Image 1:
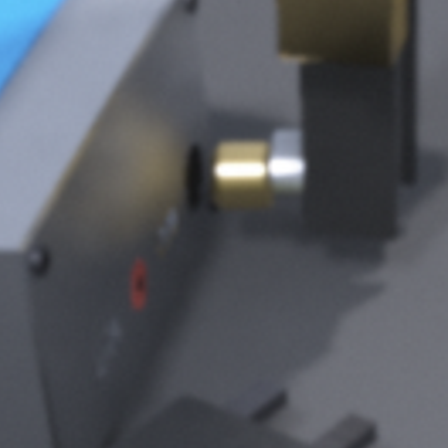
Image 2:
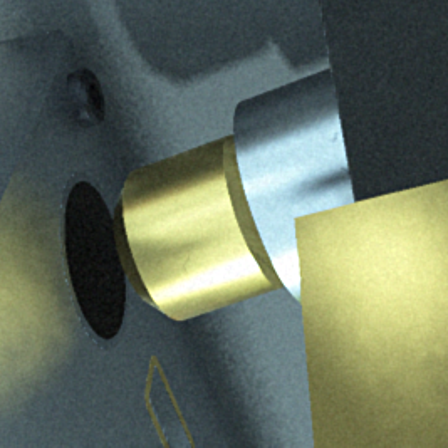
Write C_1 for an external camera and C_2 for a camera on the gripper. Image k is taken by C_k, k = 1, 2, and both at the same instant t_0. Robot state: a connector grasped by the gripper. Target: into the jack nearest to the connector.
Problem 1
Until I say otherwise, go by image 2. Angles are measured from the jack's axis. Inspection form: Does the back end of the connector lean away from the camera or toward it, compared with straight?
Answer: The back end leans 4° toward the camera.
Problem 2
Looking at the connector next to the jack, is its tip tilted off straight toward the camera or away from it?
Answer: Its tip is tilted off away from the camera.
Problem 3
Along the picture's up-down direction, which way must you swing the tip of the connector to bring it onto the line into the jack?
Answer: Upward
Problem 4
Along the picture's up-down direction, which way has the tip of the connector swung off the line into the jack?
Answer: Downward
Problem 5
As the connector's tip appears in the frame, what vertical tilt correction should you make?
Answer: Tip tilted up
